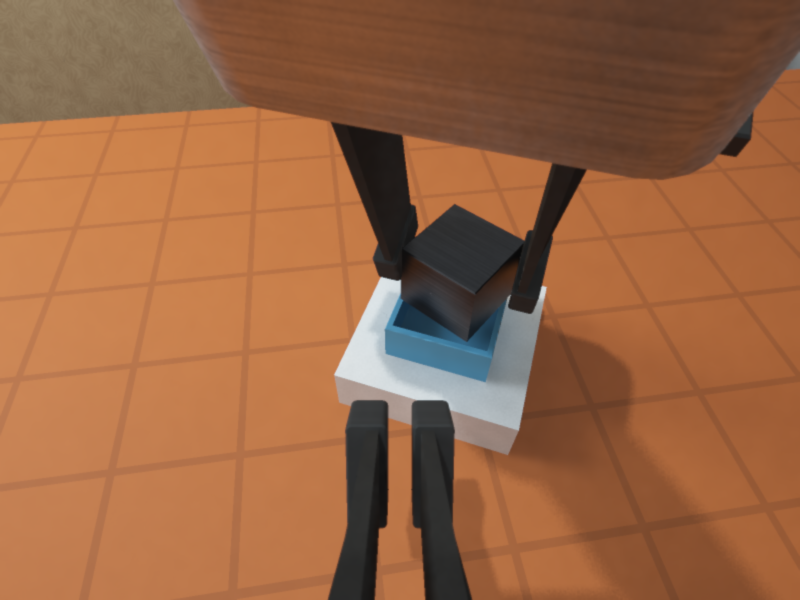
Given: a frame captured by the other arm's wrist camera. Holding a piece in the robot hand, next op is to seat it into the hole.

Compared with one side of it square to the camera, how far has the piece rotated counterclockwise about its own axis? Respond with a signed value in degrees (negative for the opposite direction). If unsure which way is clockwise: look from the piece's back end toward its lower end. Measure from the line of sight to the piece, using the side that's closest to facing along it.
-30

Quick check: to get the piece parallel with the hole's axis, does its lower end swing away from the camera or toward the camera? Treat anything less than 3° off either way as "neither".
neither

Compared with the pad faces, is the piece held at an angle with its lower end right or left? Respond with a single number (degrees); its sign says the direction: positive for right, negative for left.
0

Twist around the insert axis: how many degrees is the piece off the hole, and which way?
22°, clockwise

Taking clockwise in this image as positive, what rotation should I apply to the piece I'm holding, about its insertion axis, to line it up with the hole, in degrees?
-22°

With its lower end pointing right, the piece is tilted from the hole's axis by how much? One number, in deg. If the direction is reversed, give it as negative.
+1

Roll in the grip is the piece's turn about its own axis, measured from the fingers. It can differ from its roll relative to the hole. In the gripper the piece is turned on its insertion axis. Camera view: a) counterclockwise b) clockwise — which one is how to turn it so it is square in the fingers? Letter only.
a

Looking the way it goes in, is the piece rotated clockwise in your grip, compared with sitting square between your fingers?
Yes

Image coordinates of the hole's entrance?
[451, 301]

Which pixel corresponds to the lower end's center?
[457, 295]

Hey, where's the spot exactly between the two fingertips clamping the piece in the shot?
[461, 264]

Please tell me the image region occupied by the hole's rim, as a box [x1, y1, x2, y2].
[392, 259, 506, 351]

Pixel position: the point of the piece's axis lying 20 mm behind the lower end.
[461, 263]

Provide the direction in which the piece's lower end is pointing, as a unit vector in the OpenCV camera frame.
[0.00, 0.62, 0.78]

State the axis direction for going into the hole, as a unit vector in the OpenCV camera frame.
[-0.01, 0.63, 0.77]

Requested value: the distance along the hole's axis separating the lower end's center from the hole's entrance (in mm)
4.2 mm

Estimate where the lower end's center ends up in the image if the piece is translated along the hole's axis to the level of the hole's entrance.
[456, 301]
